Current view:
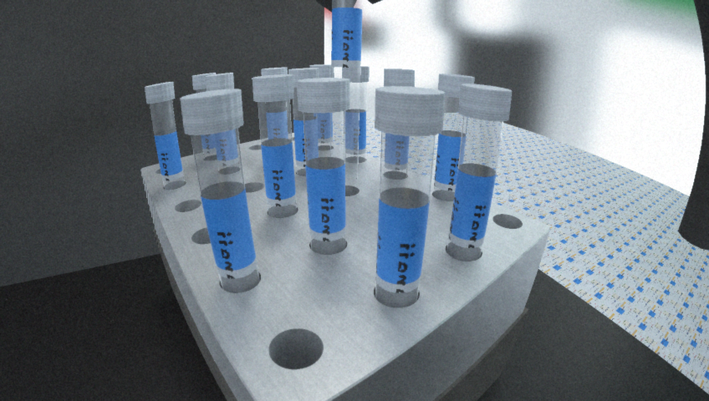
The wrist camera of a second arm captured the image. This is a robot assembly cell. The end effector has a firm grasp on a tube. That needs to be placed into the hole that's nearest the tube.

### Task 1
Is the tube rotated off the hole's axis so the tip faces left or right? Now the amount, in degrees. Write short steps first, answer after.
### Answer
Tip at (343, 179)
50 mm back along its center line: (346, 62)
If it were straight, that would be at (343, 62)
The difference has a component of 3.0 px right
At about 2.51 px/mm, that's 3.0 / 2.51 = 1.2 mm
Its top leans asin(1.2 / 50) = 1° that way, so its tip points left
So: 1 deg left
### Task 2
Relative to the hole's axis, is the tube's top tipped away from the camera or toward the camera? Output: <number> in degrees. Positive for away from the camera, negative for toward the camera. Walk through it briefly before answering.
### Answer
If it were straight, the tube would be seen about 69° from end-on
It's seen about 71° from end-on
Its top leans 71 - 69 = 2° away from the camera, so its tip points toward the camera
So: 2
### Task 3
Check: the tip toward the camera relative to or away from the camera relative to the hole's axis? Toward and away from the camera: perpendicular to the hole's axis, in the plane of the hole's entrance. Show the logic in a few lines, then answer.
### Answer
Tip at (343, 179), hole at (345, 190)
Gap along the axis ≈ 7.4 mm
Pushed straight in, it lands at (344, 194)
Its miss has a component of 4.1 px toward the camera
Scale that way ≈ 0.88 px/mm
Offset = 4.1 / 0.88 = 4.7 mm
So: Toward
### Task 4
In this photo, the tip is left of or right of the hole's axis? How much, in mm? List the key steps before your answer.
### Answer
Tip at (343, 179), hole at (345, 190)
Gap along the axis ≈ 7.4 mm
Pushed straight in, it lands at (344, 194)
Its miss has a component of 1.3 px left
Scale that way ≈ 2.21 px/mm
Offset = 1.3 / 2.21 = 0.6 mm
So: 0.6 mm left
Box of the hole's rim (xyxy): [331, 185, 359, 196]
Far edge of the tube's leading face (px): (343, 175)
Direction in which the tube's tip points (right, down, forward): [-0.02, 0.91, 0.40]
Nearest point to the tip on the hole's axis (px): (345, 175)
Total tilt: 3 deg
